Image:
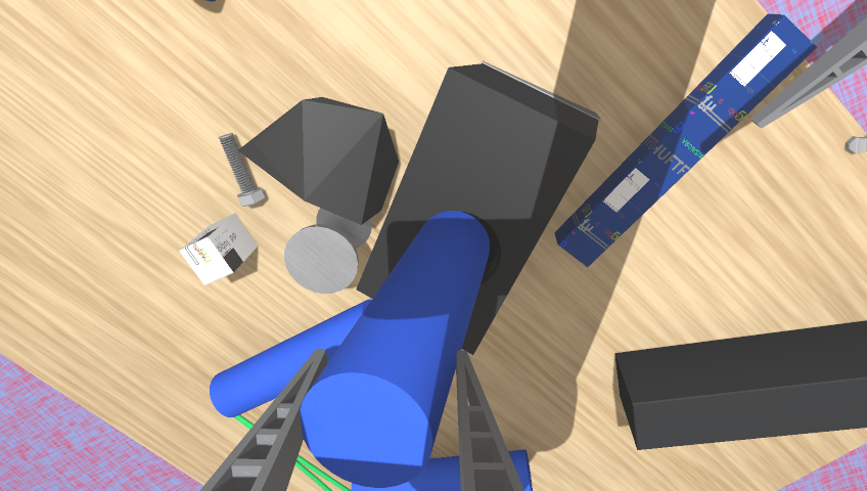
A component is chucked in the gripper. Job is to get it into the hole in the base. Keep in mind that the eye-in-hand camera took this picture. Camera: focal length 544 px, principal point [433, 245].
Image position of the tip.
[453, 245]
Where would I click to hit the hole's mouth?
[461, 250]
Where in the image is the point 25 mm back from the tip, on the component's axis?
[442, 269]
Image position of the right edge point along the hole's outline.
[496, 254]
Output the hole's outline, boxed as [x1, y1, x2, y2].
[426, 215, 496, 283]
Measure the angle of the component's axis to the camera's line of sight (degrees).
22
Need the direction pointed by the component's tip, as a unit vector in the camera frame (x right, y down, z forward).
[0.20, -0.34, 0.92]
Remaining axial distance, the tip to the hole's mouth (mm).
2.9 mm
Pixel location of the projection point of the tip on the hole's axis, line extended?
[459, 252]
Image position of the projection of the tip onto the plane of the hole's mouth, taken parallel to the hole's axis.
[455, 243]
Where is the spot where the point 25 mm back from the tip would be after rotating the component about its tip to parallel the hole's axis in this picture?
[435, 268]
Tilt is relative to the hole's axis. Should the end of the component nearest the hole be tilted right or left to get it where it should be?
right
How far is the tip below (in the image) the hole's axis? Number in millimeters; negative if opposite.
-2.9
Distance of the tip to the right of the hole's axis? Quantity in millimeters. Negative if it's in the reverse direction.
-2.3
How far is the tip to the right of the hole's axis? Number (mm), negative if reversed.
-2.3
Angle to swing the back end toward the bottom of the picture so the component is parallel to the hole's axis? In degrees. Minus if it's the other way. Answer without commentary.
-1
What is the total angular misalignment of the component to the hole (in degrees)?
6
